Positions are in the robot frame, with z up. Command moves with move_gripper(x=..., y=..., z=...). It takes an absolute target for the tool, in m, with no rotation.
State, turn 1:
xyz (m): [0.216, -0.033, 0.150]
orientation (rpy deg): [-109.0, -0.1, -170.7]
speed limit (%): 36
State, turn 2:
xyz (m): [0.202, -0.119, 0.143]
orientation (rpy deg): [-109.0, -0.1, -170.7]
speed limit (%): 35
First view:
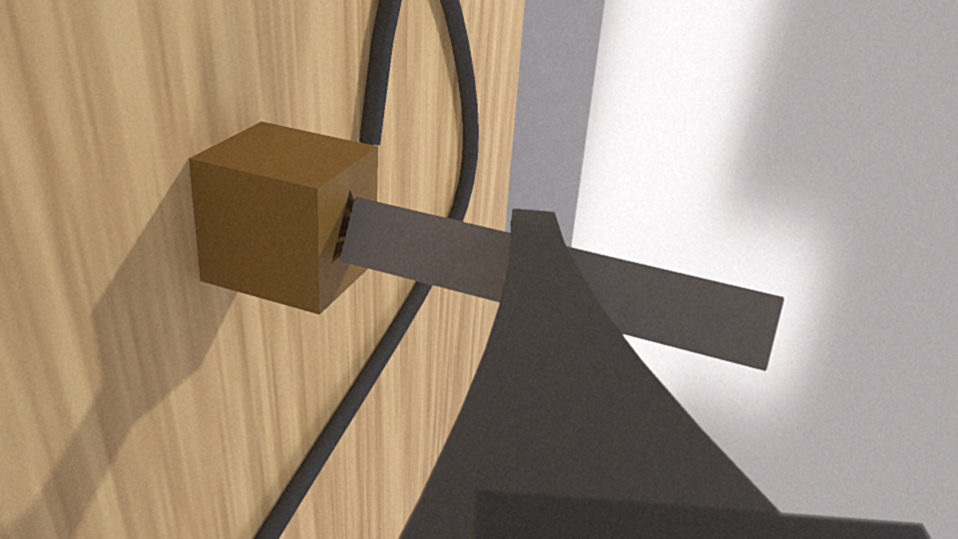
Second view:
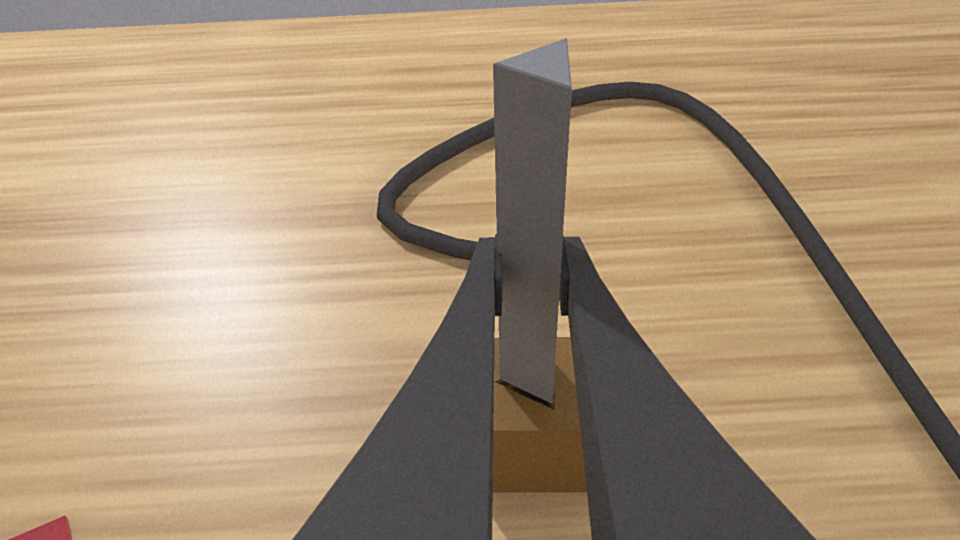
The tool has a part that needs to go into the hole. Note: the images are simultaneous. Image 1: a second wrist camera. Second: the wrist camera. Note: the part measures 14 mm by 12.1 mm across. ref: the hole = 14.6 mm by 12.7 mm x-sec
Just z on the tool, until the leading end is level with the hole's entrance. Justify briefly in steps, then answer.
Now at [0.202, -0.119, 0.143]
Move by [0.000, 0.000, -0.001]
x: 0.202 + 0.000 = 0.202
y: -0.119 + 0.000 = -0.119
z: 0.143 - 0.001 = 0.142
Final answer: move_gripper(x=0.202, y=-0.119, z=0.142)
